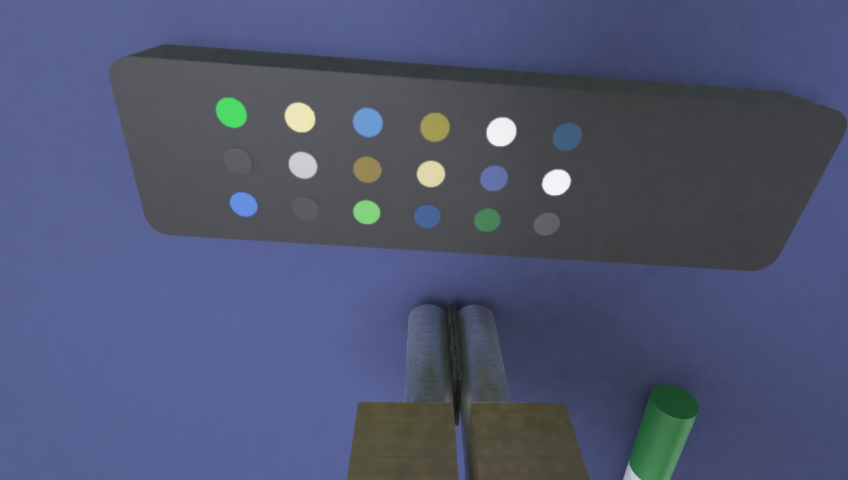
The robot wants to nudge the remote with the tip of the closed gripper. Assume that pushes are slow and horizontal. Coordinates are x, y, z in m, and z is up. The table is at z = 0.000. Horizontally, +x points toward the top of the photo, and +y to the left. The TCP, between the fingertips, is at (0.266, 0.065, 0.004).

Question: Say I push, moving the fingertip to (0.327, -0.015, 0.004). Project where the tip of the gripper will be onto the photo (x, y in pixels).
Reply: (740, 159)

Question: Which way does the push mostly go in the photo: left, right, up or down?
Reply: right

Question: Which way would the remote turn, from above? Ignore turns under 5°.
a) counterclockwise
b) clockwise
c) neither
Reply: a
